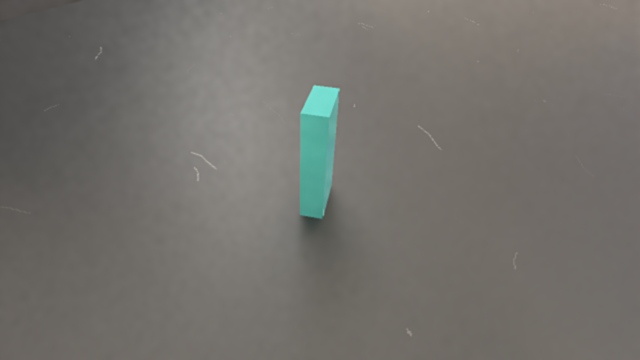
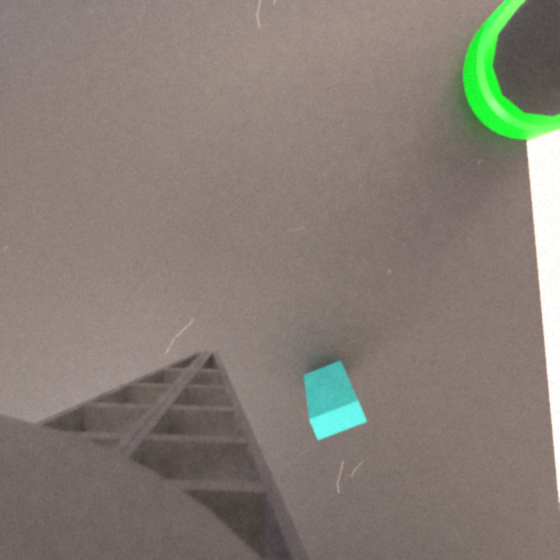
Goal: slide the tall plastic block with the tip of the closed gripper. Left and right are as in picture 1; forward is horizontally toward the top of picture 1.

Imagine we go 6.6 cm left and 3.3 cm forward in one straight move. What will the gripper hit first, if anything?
Nothing
